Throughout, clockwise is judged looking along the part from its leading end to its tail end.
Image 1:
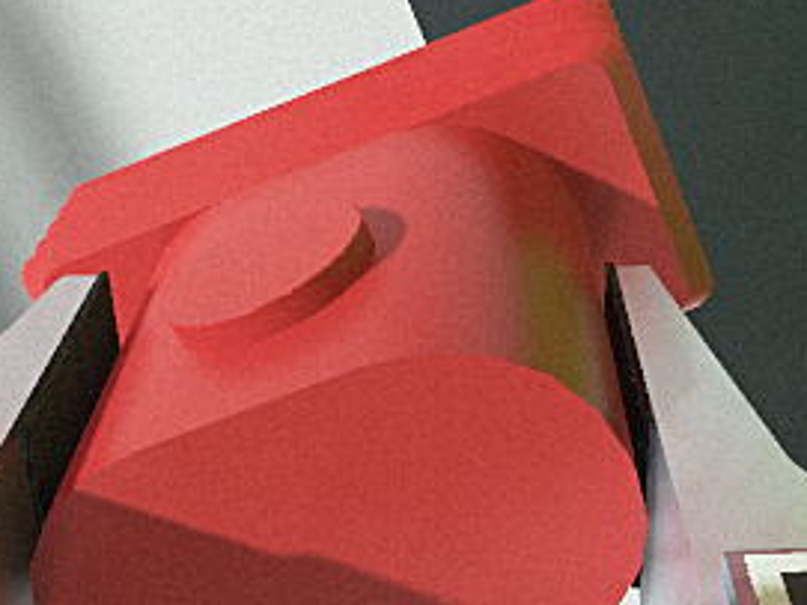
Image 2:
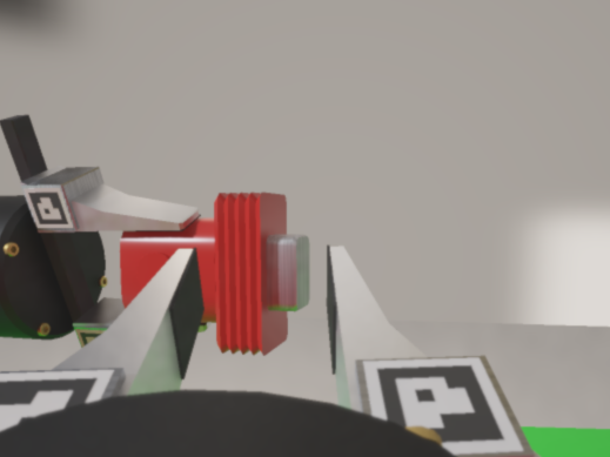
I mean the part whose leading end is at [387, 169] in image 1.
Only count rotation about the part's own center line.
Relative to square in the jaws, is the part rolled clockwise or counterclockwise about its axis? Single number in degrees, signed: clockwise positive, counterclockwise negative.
22
